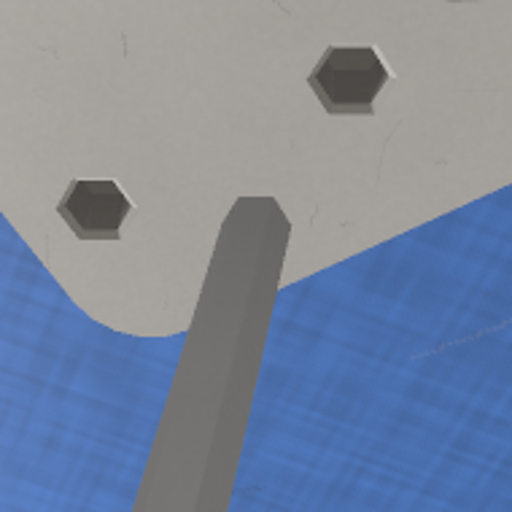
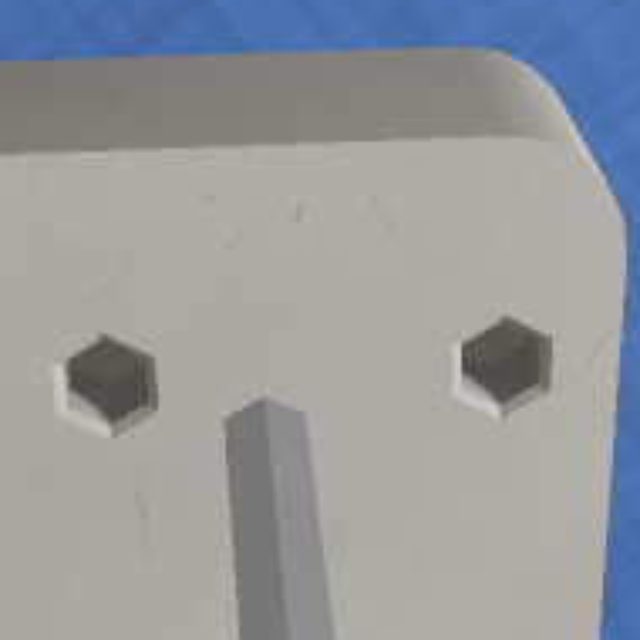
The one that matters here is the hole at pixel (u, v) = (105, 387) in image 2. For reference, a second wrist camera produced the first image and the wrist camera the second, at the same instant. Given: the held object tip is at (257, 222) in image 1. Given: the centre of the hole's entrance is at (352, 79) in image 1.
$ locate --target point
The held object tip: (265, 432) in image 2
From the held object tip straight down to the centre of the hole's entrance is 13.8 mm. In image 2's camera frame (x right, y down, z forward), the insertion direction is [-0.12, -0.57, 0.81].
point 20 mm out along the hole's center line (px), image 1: (352, 186)
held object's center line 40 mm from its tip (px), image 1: (192, 461)
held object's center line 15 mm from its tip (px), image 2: (278, 563)
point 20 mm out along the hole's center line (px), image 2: (102, 514)
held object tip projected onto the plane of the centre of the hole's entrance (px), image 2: (255, 350)
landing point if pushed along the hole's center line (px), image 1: (263, 149)

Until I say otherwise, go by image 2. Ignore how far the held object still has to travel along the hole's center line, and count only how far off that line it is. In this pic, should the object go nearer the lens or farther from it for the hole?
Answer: Farther

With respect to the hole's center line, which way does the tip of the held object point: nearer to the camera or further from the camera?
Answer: nearer

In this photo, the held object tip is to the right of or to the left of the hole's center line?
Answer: right

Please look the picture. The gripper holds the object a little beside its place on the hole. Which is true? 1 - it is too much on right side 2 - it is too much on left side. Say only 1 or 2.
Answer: 1
